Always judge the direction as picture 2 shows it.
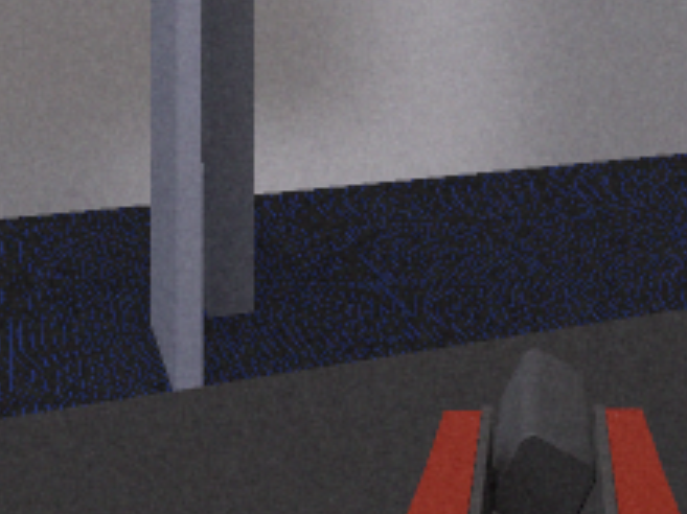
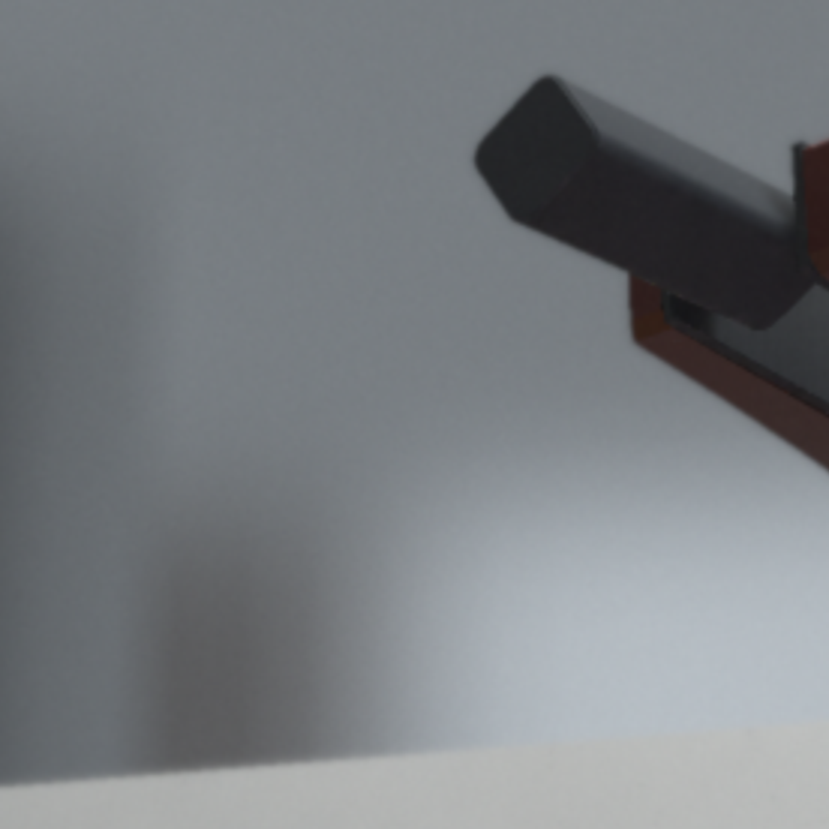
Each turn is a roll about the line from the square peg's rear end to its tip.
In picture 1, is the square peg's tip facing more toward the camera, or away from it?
away

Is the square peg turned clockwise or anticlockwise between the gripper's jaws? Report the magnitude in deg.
anticlockwise, 28.1°

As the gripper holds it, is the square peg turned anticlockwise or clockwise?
anticlockwise
